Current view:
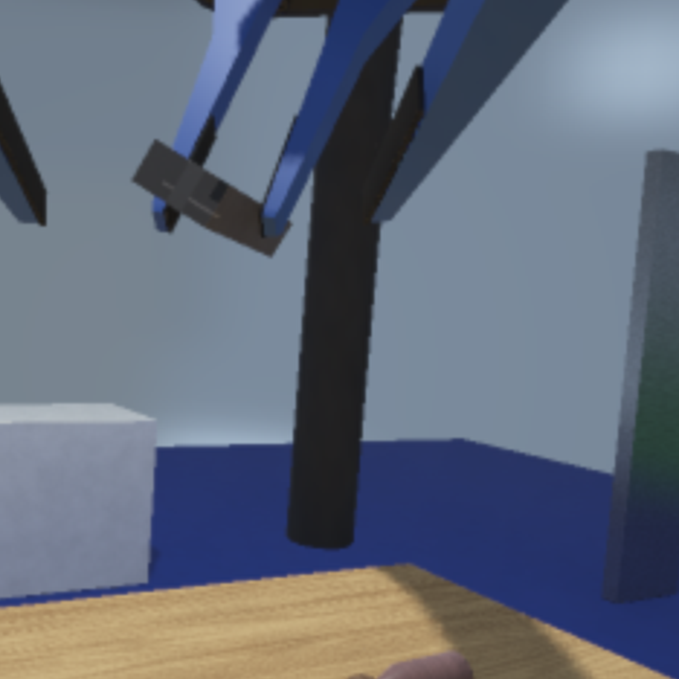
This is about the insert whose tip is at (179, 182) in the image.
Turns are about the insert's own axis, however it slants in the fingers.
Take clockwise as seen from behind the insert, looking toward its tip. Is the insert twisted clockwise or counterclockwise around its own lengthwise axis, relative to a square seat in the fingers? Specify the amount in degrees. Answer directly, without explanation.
28° counterclockwise
